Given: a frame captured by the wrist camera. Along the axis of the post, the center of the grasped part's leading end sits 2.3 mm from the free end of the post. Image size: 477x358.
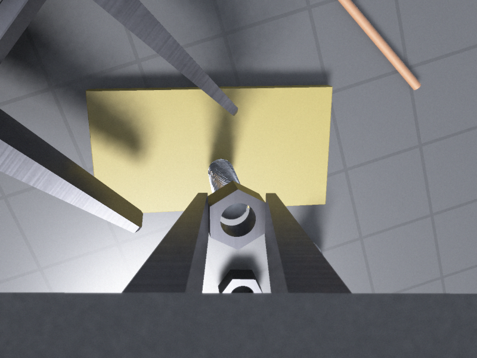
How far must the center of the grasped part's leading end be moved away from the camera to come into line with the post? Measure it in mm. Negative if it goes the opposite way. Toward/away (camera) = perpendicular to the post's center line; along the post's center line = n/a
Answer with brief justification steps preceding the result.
Leading end at x=232, y=209, post at x=232, y=205
Gap along the axis ≈ 2.3 mm
Pushed straight on, it lands at x=232, y=207
Its miss has a component of 1.9 px away from the camera
Scale that way ≈ 2.55 px/mm
Offset = 1.9 / 2.55 = 0.7 mm
Answer: -0.7
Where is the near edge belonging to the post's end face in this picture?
x=227, y=191
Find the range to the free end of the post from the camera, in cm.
16.9 cm
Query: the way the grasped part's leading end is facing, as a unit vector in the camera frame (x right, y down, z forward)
[-0.19, -0.29, 0.94]
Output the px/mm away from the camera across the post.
2.6
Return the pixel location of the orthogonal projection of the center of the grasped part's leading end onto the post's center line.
x=232, y=207
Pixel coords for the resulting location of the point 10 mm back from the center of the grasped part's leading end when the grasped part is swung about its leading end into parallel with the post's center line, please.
x=236, y=220
